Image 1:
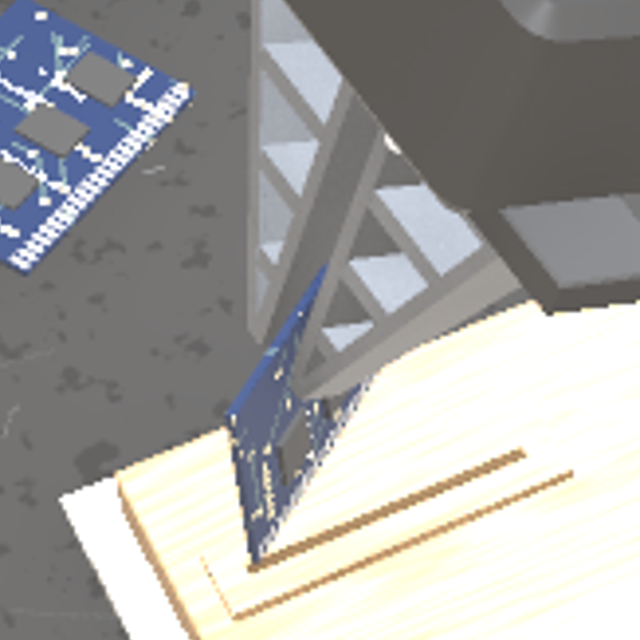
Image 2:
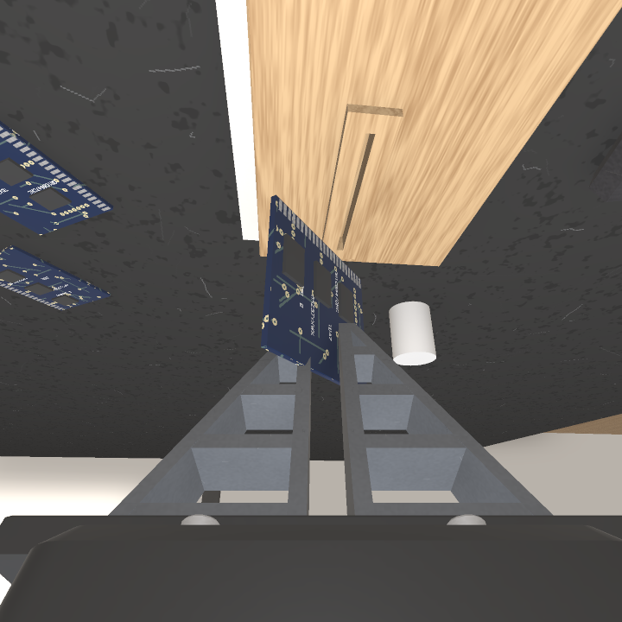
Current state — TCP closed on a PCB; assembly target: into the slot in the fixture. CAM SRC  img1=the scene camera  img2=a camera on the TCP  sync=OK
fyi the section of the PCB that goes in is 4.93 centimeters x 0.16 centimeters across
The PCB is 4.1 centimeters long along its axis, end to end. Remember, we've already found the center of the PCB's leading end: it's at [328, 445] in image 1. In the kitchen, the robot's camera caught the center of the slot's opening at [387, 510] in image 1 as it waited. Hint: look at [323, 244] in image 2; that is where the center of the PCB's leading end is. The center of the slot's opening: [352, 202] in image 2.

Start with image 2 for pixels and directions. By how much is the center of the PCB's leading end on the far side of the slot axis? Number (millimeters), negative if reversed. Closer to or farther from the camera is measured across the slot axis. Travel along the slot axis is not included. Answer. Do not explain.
4

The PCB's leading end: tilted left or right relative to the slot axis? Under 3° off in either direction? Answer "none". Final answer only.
none

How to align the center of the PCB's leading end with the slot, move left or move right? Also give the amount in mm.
9 mm right

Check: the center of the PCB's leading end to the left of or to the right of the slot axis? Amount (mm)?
9 mm left

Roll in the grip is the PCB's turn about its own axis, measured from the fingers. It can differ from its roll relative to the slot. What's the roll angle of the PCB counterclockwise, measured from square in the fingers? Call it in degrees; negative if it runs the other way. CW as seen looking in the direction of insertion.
31

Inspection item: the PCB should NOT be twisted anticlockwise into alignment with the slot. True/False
True

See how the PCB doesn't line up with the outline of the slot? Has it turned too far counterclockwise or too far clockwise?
counterclockwise
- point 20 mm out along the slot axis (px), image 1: [380, 441]
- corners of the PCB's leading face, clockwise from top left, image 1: [394, 333], [403, 336], [260, 562], [251, 559]
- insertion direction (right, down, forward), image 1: [-0.02, 0.50, 0.86]
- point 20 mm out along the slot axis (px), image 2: [355, 258]
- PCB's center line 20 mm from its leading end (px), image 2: [323, 303]
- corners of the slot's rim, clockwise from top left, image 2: [365, 133], [375, 134], [343, 250], [336, 249]
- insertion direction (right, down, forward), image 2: [0.00, -0.90, 0.44]
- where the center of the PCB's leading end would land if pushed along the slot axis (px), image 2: [322, 213]
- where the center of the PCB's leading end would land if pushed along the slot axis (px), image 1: [334, 485]

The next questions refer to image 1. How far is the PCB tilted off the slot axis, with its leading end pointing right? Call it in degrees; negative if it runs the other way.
0

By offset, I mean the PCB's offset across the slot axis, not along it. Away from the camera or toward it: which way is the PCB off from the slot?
away
